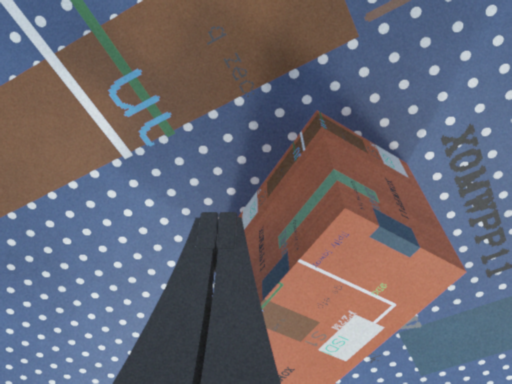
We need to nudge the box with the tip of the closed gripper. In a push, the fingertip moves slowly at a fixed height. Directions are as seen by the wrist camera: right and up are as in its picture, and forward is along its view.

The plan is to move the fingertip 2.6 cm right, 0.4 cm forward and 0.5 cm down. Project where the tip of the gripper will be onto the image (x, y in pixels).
(302, 240)

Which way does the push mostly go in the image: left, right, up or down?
right

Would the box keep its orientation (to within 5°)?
No.

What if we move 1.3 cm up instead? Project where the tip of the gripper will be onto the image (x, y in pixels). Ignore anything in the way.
(219, 182)

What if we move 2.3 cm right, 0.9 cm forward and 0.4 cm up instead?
(294, 210)
